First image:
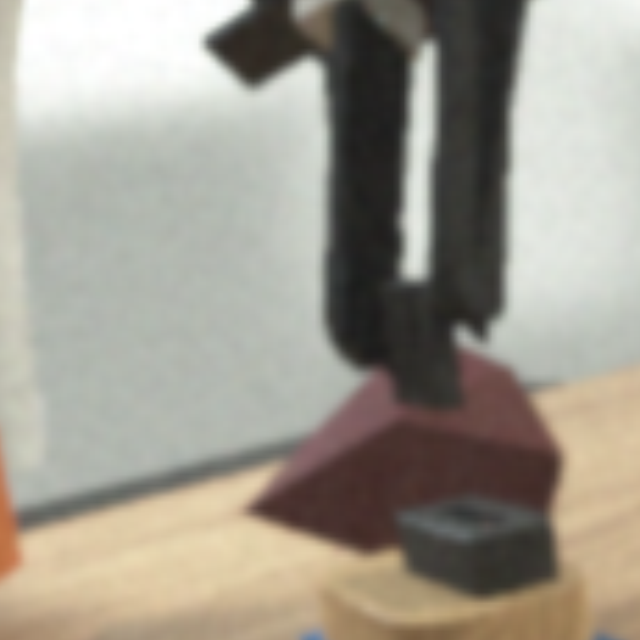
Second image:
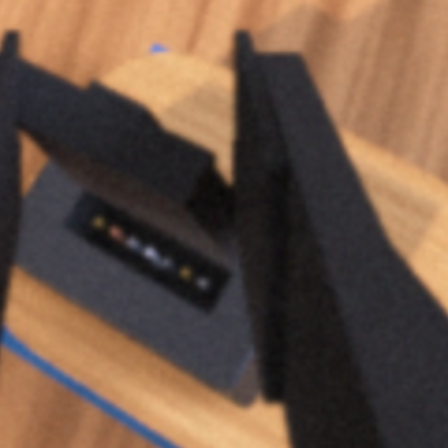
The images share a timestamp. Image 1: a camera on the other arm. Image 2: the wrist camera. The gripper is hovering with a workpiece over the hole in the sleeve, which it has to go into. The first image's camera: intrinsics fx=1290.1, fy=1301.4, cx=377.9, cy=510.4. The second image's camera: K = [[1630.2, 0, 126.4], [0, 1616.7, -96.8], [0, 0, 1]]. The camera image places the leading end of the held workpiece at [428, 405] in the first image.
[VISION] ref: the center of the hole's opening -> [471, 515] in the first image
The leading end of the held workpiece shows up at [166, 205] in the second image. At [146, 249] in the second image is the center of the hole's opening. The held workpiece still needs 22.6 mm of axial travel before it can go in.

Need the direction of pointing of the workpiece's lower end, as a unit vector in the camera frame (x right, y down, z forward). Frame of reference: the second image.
[0.27, 0.44, 0.85]

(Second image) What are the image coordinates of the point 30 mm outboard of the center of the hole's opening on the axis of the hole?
[76, 175]

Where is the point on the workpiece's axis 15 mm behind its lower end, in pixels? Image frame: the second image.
[127, 161]

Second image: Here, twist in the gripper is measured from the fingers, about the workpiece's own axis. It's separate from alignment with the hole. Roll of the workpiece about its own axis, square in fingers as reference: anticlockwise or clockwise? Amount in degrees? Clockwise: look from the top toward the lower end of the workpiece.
31° clockwise

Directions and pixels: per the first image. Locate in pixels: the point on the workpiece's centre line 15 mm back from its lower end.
[420, 331]

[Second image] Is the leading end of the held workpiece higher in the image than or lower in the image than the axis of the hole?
Lower

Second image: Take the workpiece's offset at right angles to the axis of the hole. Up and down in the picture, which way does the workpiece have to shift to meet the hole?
Up

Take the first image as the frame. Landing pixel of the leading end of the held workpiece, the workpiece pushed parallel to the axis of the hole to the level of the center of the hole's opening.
[442, 513]

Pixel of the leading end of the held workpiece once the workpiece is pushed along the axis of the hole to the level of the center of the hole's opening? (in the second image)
[210, 258]

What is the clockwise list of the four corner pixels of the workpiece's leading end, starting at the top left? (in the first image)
[393, 403], [414, 399], [464, 408], [443, 412]

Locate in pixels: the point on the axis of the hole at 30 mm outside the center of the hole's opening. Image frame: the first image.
[452, 368]

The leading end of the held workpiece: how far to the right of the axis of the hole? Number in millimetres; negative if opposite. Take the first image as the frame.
-5.9

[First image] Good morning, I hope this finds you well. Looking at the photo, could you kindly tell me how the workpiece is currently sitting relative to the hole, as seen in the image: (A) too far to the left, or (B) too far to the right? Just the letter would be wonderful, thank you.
A
